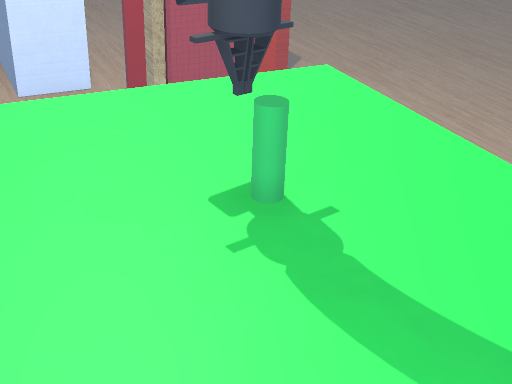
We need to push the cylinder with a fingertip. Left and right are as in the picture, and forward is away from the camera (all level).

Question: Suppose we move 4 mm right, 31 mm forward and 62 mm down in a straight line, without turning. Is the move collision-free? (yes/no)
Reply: yes
